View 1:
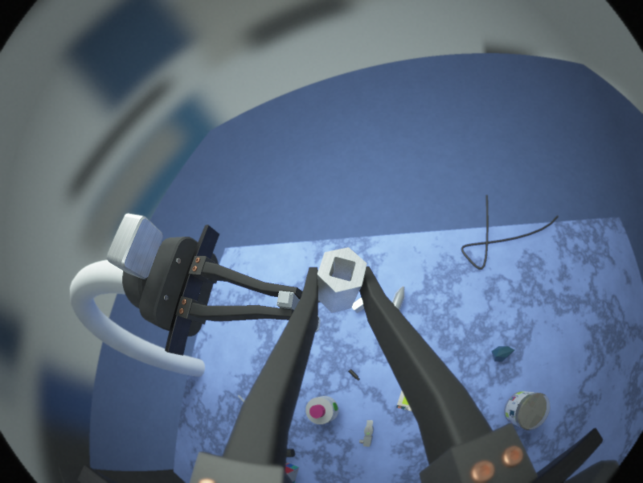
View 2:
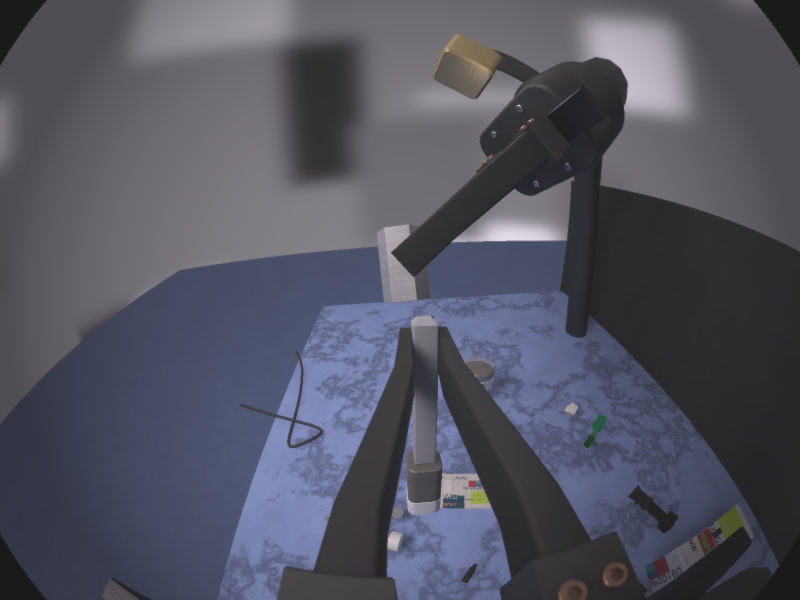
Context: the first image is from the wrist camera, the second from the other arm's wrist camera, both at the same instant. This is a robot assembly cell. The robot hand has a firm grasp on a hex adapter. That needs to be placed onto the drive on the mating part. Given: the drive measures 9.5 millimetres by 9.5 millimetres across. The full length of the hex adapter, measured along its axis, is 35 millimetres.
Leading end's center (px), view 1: (337, 294)
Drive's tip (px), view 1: (284, 298)
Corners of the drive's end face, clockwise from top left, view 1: (279, 291), (291, 292), (289, 305), (276, 303)
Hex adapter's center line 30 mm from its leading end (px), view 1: (341, 273)
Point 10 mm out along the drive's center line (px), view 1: (279, 293)
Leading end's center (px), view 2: (406, 300)
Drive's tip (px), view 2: (424, 317)
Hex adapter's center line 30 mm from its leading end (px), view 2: (400, 239)
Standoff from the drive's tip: 2 mm
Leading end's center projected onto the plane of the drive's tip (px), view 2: (407, 304)
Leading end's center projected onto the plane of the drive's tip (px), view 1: (337, 295)
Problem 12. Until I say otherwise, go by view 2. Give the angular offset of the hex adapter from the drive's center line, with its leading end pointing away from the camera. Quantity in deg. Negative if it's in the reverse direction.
-7
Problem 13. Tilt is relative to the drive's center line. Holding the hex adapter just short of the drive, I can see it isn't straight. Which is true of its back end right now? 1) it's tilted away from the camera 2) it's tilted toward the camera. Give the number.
1
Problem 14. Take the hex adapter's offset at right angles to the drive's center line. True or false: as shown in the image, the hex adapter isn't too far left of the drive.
False
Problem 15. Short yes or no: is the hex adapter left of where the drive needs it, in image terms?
Yes
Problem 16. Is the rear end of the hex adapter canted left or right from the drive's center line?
Left
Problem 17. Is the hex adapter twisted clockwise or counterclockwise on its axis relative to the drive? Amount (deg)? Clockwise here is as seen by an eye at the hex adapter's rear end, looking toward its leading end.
Clockwise, 10°
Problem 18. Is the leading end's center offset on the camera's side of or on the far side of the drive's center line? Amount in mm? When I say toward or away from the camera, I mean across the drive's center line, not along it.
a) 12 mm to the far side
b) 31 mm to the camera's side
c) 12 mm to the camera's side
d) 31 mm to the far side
d
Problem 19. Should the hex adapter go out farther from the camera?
No
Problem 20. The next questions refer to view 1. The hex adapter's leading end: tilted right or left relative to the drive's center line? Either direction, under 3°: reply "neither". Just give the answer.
Left
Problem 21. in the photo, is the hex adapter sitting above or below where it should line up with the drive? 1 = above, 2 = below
1
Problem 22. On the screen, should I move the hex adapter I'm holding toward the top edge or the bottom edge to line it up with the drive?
bottom
